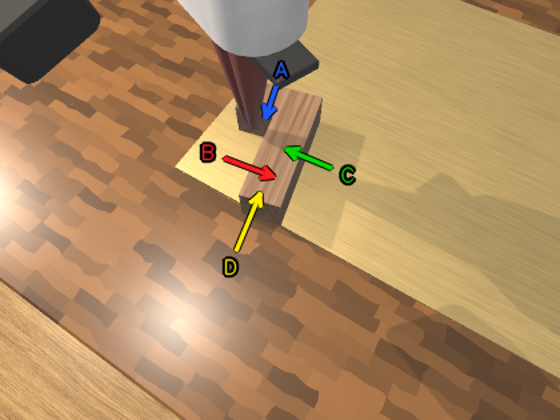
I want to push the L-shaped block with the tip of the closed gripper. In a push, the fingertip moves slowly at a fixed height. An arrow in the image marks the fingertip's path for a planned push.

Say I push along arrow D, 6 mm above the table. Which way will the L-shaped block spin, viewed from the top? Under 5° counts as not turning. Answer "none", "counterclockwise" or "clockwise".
none

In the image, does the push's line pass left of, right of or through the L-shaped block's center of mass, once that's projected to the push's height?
Through it

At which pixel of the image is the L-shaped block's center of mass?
(278, 143)

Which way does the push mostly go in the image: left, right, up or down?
up

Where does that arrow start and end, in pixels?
From (236, 250) to (259, 194)
